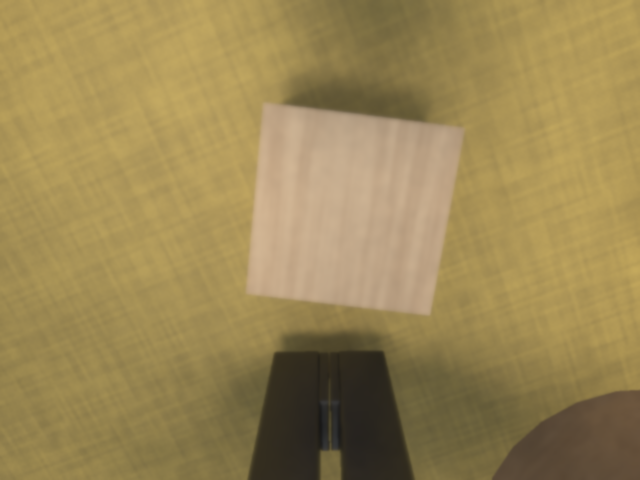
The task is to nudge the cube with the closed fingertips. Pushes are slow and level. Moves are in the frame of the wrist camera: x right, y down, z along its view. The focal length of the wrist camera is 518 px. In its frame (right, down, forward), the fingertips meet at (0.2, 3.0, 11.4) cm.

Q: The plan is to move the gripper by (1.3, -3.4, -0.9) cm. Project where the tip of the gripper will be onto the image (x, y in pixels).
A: (392, 221)

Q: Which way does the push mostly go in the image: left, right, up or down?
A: up

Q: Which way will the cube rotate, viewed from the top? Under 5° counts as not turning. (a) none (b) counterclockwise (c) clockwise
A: b

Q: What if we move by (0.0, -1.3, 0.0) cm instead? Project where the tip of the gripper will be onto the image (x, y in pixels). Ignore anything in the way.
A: (329, 316)
